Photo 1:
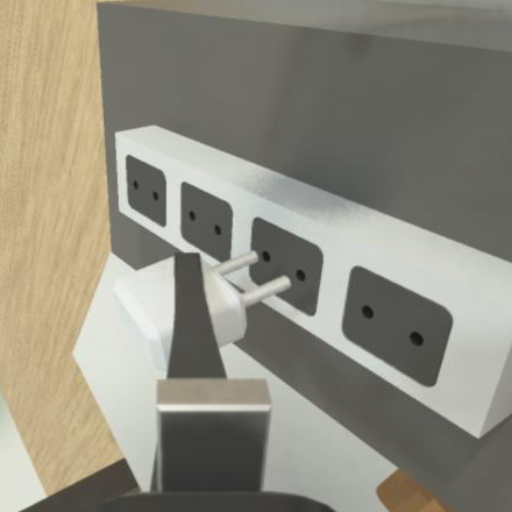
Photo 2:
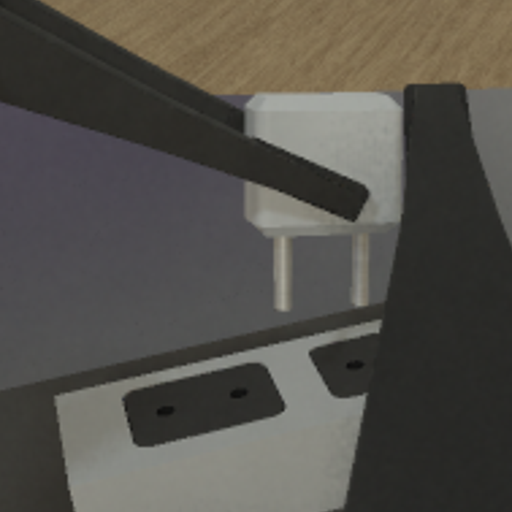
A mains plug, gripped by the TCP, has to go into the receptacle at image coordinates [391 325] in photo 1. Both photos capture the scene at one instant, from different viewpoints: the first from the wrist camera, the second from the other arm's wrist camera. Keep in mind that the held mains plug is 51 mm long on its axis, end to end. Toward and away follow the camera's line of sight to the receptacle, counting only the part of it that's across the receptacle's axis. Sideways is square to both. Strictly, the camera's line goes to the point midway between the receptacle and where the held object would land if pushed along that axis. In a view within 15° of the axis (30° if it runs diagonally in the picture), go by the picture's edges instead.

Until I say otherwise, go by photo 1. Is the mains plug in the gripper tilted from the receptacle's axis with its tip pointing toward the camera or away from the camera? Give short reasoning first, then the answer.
If it were straight, the mains plug would be seen about 51° from end-on
It's seen about 65° from end-on
Its tail end leans 65 - 51 = 14° away from the camera, so its tip points toward the camera
Final answer: toward

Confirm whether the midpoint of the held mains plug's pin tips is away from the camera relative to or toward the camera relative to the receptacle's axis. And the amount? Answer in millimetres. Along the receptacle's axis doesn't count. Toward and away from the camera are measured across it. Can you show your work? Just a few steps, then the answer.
Photo 1: tip at (271, 268), receptacle at (391, 325)
Photo 2: tip at (322, 307), receptacle at (202, 402)
Let g be the gap along the axis, d the offset away from photo 1's camera, and s the offset downward in photo 1
s ≈ -33.1 mm
In photo 1 it looks 23.0 mm out along the axis: 0.68 g + 0.73 d + 0.09 s = 23.0
In photo 2 it looks 32.0 mm across the axis (right is positive): 0.65 d - 0.76 s = 32.0
Solving: g = 26.9 mm, d = 10.5 mm
Final answer: 10.5 mm away
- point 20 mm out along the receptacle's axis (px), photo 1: (351, 345)
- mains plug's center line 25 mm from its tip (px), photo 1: (205, 295)
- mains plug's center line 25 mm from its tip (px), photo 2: (322, 205)
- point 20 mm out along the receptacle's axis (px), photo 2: (189, 332)
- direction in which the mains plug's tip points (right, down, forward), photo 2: [-0.01, 0.98, 0.21]
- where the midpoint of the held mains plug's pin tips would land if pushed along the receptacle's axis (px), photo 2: (335, 403)
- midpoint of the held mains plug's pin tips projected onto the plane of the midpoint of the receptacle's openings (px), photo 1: (326, 247)

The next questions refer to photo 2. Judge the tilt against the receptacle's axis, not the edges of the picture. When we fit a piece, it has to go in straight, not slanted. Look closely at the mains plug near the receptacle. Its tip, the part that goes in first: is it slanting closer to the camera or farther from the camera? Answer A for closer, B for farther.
A

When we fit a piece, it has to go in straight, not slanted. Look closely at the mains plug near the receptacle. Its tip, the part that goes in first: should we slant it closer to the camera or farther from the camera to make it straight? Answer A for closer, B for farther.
B

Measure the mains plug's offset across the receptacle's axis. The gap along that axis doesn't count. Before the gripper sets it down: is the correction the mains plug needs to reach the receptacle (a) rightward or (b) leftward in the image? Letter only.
b

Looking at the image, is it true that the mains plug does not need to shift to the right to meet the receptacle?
Yes
